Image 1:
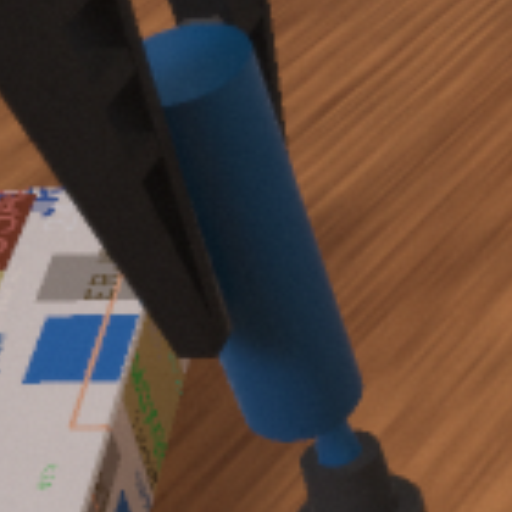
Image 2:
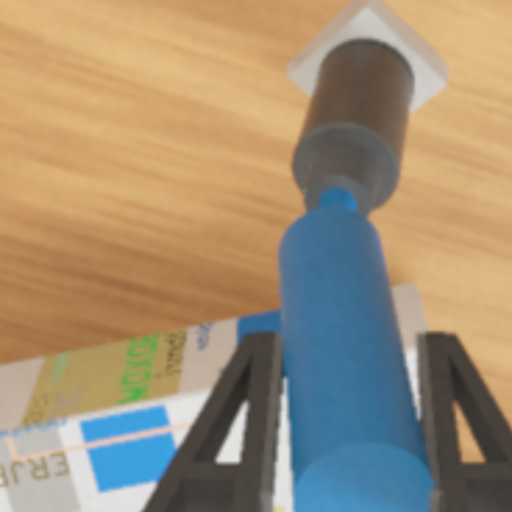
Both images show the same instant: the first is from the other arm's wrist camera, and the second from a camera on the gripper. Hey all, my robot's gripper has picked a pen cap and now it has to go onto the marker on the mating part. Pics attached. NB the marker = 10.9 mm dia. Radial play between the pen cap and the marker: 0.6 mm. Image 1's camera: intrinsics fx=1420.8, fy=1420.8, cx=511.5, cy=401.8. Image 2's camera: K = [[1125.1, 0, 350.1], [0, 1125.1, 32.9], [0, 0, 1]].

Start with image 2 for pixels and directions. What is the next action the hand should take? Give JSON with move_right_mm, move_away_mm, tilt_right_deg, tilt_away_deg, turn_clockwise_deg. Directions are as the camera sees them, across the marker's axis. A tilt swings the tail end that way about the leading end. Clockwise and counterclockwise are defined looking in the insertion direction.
{"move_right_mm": -0.5, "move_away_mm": -2.4, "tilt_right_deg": -11, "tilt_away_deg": 6, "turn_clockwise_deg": 0}
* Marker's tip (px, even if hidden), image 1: (328,414)
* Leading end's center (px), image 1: (303,398)
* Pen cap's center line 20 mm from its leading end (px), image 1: (255,269)
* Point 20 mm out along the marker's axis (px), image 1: (284,264)
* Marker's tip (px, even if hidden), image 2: (332,226)
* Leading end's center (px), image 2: (330,251)
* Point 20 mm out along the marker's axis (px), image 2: (309,320)
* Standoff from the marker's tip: 2.3 mm
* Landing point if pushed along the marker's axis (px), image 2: (332,241)
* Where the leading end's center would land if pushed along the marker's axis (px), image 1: (308,414)
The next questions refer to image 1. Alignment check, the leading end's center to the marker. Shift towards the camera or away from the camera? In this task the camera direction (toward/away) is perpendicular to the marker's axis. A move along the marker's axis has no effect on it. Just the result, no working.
Towards
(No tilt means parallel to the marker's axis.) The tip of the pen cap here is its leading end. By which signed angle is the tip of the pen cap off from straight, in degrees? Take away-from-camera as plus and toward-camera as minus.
+12°
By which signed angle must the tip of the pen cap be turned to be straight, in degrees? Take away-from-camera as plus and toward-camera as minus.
-12°
